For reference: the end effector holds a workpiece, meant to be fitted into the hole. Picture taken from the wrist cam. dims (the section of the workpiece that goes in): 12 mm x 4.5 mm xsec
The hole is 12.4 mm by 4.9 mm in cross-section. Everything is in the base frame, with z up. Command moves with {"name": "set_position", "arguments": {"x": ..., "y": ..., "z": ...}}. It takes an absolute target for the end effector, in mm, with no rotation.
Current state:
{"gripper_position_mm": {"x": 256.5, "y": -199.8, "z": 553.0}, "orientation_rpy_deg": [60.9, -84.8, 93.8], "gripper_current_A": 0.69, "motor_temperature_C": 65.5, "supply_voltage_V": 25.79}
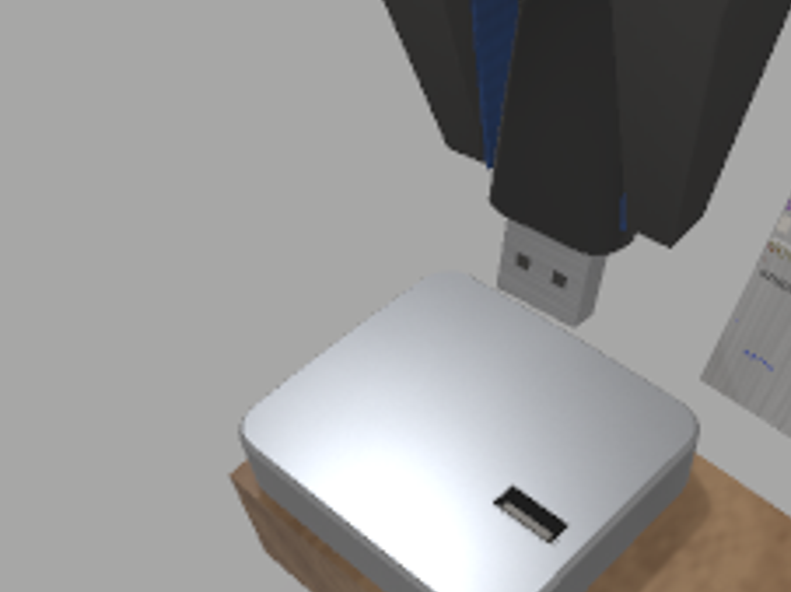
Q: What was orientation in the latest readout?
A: [60.9, -84.8, 93.8]
